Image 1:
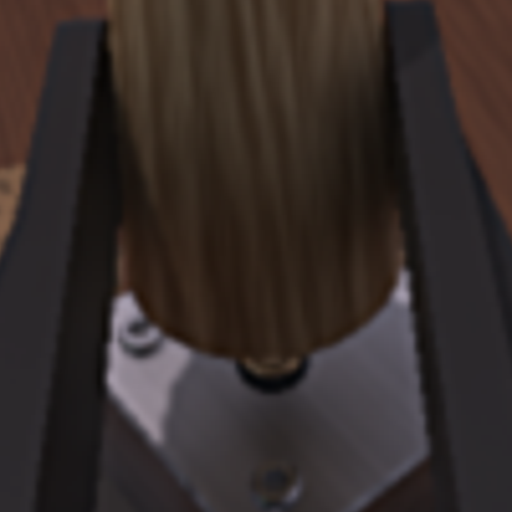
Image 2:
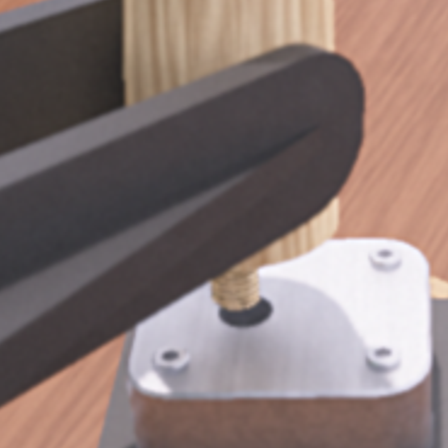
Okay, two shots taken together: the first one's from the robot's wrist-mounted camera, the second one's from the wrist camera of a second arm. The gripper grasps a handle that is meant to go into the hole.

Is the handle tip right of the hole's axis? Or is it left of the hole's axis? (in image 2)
left
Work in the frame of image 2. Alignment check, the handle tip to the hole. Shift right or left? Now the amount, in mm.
1.1 mm right
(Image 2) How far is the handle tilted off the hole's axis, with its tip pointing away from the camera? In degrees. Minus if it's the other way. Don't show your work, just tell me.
-4.3
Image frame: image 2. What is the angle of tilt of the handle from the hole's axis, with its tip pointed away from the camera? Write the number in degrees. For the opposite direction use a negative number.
-4.3
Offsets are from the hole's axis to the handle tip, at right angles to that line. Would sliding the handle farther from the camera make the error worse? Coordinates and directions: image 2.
No
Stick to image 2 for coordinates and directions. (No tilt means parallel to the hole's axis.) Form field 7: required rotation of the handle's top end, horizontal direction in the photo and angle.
Left, 3.9°
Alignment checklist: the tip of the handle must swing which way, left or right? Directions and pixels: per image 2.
right
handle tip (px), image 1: (272, 352)
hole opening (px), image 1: (272, 361)
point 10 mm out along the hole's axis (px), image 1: (266, 281)
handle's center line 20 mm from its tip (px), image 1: (257, 166)
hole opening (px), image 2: (245, 310)
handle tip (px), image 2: (235, 296)
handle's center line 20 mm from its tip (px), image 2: (232, 146)
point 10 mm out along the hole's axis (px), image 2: (239, 243)
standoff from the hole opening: 3.2 mm
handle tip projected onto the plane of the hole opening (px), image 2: (237, 318)
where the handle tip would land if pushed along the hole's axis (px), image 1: (274, 377)
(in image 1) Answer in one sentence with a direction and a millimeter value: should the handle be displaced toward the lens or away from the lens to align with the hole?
It should be displaced 1.7 mm away from the lens.
